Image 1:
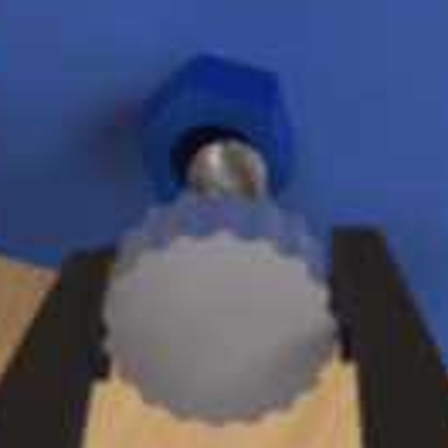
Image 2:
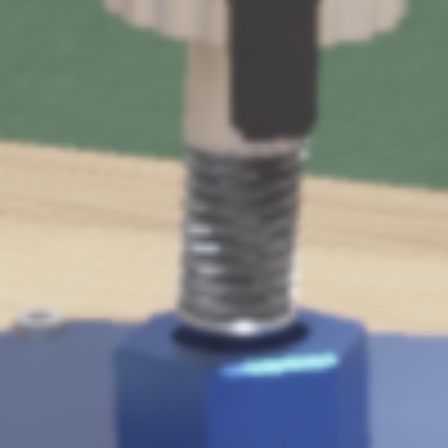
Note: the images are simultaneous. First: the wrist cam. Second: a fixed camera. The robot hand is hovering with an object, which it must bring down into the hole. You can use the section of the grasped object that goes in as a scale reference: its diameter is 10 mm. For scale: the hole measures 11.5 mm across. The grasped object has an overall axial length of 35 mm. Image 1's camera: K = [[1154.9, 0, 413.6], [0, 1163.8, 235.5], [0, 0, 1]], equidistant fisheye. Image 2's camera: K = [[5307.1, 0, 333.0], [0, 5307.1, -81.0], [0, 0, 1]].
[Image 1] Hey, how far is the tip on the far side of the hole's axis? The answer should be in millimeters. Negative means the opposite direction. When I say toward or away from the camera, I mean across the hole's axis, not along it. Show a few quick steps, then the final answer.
Image 1: tip at (228, 175), hole at (213, 162)
Image 2: tip at (234, 314), hole at (240, 333)
Let g be the gap along the axis, d the offset away from image 1's camera, and s the offset to the right in image 1
s ≈ 2.1 mm
In image 1 it looks 1.2 mm out along the axis: 0.53 g + 0.85 d - 0.01 s = 1.2
In image 2 it looks 1.5 mm out along the axis: 0.96 g + 0.04 d - 0.28 s = 1.5
Solving: g = 2.2 mm, d = 0.1 mm
Answer: 0.1
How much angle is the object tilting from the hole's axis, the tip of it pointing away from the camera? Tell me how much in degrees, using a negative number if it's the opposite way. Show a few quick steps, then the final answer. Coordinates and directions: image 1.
Tip at (228, 175)
30 mm back along its center line: (220, 309)
If it were straight, that would be at (206, 328)
The difference has a component of 20.1 px nearer to the camera
At about 7.38 px/mm, that's 20.1 / 7.38 = 2.7 mm
Its tail end leans asin(2.7 / 30) = 5° that way, so its tip points further from the camera
Answer: 5
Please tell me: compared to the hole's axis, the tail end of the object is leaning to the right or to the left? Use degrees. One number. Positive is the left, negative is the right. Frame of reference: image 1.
-2
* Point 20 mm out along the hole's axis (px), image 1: (198, 255)
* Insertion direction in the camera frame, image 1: [-0.05, -0.58, 0.82]
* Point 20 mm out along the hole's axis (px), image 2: (233, 91)
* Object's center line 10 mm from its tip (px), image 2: (241, 195)
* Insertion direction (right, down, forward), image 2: [0.03, 0.98, 0.21]
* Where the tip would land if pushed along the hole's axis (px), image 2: (235, 341)
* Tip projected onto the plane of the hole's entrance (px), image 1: (229, 166)
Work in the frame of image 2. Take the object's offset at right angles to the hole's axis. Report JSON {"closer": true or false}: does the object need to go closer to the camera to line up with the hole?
{"closer": false}
